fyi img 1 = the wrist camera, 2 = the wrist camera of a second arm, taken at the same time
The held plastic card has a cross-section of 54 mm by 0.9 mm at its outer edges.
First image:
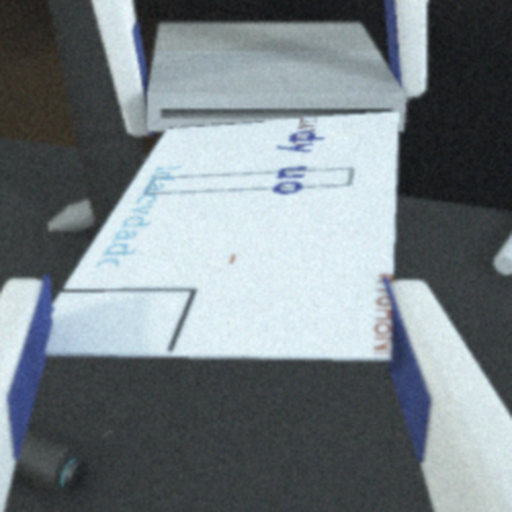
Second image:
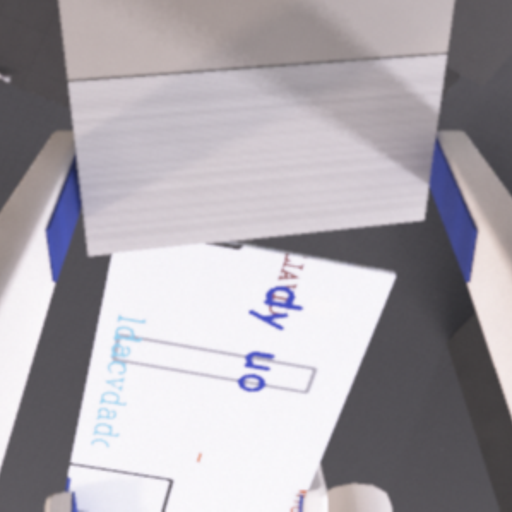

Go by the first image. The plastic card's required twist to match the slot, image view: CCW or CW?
CW

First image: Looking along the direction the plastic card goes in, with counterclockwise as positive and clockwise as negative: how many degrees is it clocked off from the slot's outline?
9°

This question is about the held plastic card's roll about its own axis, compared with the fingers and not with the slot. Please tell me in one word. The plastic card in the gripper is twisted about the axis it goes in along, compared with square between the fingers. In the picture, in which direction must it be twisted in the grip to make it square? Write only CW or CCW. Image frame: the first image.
CW

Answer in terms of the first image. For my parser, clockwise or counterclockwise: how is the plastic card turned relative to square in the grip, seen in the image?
counterclockwise

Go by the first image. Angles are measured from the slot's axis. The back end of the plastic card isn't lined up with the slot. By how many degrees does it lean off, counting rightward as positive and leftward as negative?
-13°

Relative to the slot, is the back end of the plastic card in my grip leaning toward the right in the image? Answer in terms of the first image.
No
